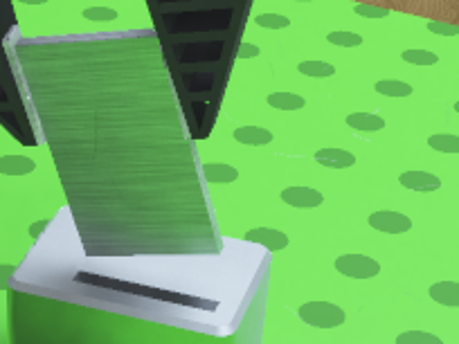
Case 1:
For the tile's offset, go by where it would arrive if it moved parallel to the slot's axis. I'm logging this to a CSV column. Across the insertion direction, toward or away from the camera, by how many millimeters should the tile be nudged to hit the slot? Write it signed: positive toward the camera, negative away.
4.2
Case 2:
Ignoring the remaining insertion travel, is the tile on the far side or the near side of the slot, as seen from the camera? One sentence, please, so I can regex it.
It is on the far side.
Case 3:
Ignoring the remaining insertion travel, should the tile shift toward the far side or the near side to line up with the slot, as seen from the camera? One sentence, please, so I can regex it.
It should shift toward the near side.
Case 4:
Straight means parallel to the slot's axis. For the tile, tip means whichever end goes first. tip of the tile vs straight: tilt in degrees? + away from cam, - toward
+4°
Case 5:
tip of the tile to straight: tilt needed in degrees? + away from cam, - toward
-4°
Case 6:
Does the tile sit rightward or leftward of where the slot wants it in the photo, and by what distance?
Rightward, 1.4 mm
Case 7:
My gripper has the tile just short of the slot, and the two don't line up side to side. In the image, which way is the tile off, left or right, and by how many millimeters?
Right, 1.4 mm
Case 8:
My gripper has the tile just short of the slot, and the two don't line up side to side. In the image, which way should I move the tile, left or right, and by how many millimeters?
Left, 1.4 mm
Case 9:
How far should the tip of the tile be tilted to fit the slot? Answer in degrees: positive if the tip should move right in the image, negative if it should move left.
-17°
